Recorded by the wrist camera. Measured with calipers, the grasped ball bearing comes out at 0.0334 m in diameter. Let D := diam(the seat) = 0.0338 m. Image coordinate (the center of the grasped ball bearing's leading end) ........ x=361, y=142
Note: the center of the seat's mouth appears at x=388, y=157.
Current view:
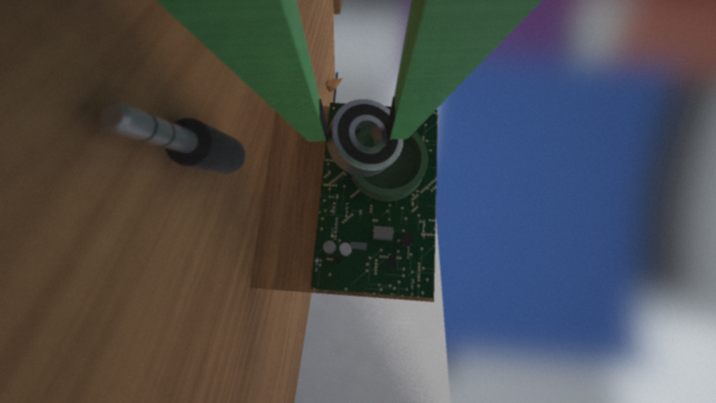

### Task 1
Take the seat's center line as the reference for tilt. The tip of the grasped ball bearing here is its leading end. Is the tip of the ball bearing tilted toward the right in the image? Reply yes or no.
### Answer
no
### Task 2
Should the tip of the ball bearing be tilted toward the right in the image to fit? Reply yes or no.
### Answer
yes
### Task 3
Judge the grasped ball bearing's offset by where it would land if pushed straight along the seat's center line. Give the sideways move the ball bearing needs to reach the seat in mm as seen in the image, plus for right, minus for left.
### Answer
+14 mm
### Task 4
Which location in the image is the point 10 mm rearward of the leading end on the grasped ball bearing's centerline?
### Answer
x=368, y=134
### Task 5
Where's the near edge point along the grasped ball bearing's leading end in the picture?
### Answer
x=357, y=175
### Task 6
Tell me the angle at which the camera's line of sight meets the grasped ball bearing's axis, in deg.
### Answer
28°
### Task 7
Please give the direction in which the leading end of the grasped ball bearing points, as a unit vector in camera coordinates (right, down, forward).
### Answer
[-0.29, 0.21, 0.93]
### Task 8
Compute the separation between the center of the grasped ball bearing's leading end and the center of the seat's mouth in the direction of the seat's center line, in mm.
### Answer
16 mm
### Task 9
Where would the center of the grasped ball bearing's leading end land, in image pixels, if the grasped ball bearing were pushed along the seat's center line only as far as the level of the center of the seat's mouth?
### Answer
x=361, y=154
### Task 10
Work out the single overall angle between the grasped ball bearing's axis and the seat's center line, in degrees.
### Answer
17°
